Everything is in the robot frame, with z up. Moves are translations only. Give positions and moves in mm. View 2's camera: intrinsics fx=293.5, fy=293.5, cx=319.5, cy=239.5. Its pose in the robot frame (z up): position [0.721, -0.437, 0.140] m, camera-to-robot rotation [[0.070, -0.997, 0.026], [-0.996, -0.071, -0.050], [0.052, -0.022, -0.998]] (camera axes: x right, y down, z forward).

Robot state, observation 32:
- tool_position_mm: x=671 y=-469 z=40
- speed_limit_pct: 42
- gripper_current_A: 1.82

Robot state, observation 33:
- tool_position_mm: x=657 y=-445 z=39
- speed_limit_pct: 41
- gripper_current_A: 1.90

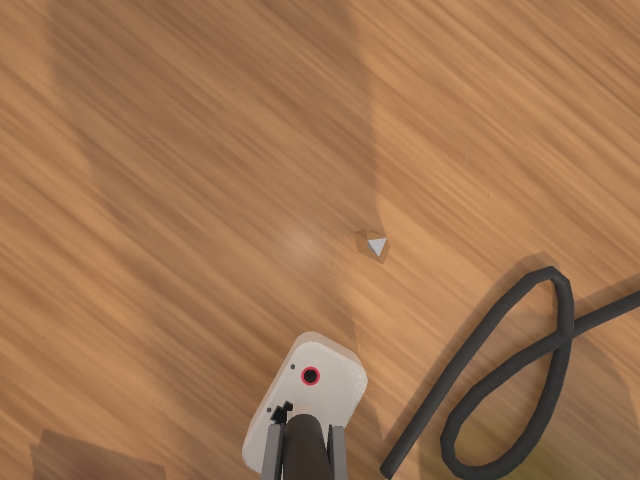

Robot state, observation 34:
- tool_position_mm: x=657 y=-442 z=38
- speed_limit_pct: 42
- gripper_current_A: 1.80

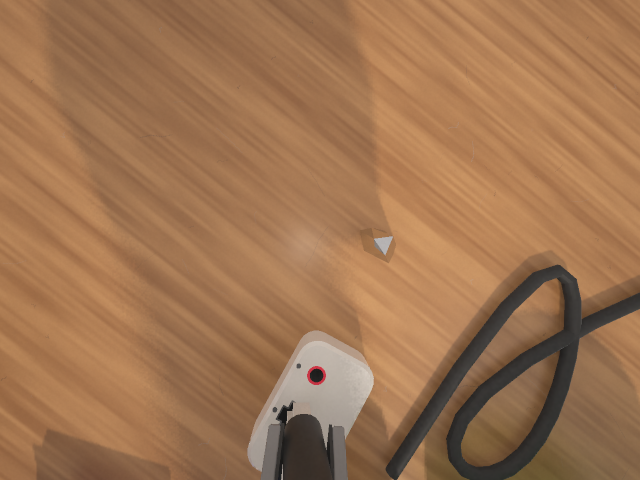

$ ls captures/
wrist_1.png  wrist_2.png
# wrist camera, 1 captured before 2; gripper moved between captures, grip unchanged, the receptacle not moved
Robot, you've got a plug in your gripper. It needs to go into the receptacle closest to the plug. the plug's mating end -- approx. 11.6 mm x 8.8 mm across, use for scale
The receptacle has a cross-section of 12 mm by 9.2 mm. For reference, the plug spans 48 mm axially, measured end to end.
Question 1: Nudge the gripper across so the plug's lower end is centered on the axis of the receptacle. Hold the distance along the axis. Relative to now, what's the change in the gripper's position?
x=-2 y=3 z=0

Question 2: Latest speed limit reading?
42%

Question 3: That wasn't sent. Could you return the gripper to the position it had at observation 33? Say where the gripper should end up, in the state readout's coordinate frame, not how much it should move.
x=657 y=-445 z=39

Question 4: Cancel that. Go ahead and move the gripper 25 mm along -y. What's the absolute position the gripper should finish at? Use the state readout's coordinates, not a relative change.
x=657 y=-467 z=38
